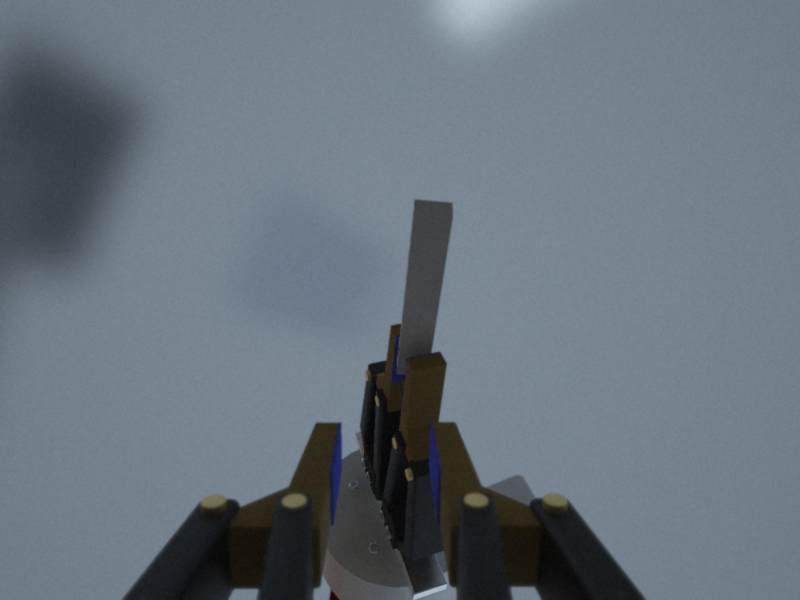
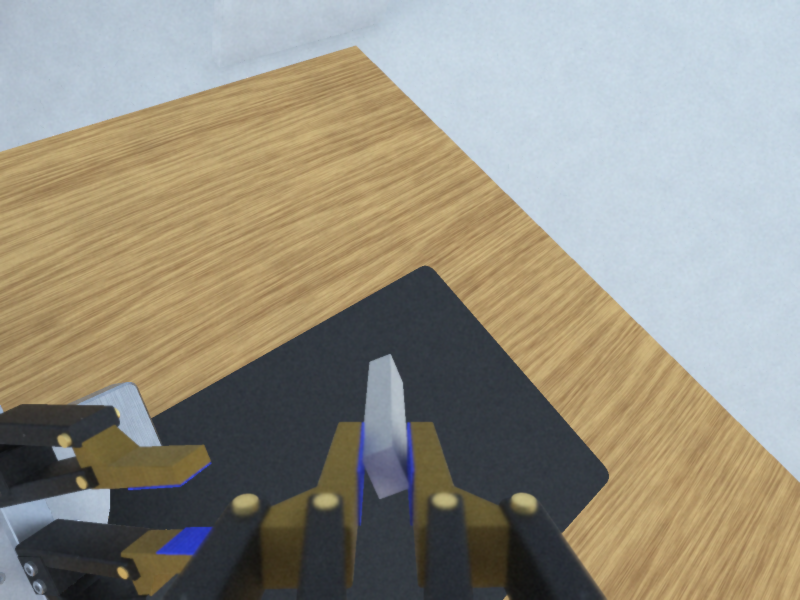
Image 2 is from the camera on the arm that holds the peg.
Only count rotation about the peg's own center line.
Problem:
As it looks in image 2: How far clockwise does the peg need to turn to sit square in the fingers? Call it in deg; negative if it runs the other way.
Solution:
22
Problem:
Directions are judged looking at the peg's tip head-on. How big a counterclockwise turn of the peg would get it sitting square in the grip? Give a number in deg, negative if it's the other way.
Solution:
22
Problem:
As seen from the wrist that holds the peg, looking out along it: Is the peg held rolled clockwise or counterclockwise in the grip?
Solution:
Counterclockwise
